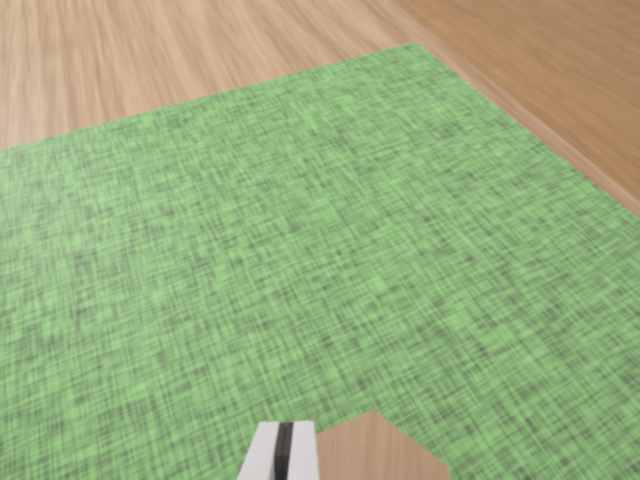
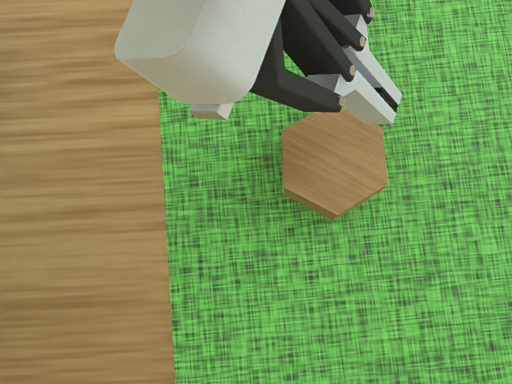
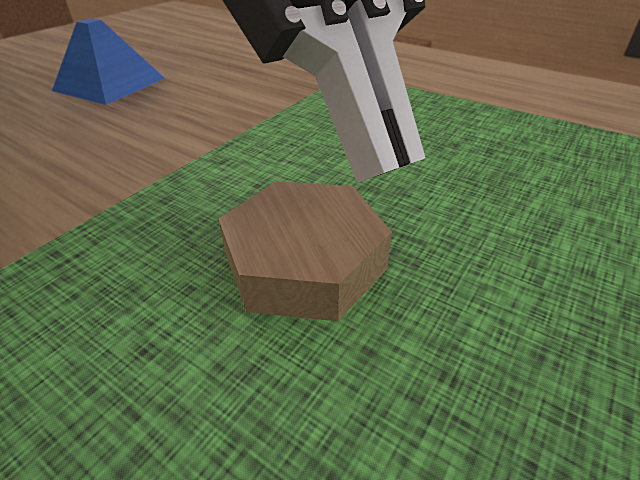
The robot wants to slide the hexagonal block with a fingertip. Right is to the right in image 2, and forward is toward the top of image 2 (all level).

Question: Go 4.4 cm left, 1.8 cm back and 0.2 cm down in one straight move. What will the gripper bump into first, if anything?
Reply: Nothing
